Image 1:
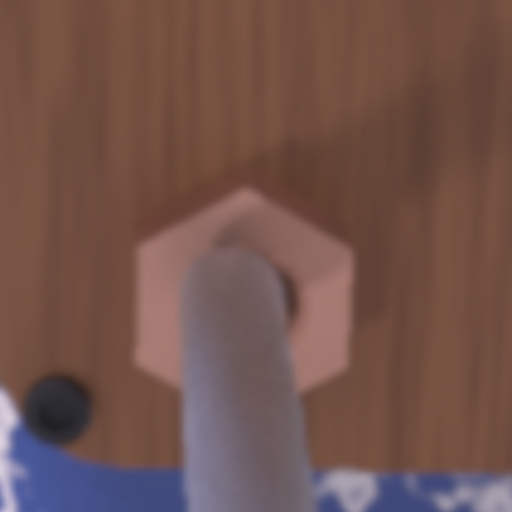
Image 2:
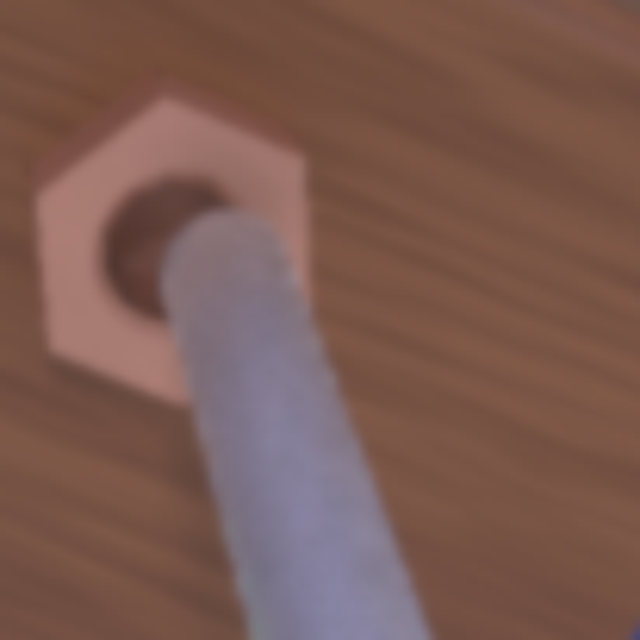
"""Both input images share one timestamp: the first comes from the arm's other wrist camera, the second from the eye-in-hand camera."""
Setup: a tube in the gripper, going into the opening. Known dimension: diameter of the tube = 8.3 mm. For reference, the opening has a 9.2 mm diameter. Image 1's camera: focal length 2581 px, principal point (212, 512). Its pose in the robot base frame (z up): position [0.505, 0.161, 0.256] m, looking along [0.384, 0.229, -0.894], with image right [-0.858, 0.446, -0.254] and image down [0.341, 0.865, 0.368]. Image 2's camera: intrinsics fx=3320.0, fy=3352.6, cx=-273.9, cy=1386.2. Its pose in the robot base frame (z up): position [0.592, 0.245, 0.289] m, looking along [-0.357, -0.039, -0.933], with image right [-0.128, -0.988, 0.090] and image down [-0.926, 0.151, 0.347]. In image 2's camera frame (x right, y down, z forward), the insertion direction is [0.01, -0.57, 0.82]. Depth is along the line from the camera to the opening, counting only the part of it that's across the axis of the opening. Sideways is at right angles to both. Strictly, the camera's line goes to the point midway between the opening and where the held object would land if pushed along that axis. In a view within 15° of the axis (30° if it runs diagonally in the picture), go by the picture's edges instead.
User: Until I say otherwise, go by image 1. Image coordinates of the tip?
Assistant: (230, 297)
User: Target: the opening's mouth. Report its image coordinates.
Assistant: (243, 307)
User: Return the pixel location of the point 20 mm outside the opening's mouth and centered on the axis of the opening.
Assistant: (249, 391)
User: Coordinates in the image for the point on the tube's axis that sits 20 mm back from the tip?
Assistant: (239, 385)
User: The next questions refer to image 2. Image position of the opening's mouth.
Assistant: (174, 256)
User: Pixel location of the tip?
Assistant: (225, 275)
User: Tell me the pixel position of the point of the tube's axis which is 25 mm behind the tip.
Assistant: (266, 406)
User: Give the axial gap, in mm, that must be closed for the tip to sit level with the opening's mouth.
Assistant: 5 mm
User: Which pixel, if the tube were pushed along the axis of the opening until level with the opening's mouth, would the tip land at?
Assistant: (217, 252)
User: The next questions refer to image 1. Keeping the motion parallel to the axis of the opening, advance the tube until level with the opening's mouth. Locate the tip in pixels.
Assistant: (229, 278)
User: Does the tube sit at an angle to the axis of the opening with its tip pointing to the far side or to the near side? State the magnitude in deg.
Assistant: 1 degree to the near side
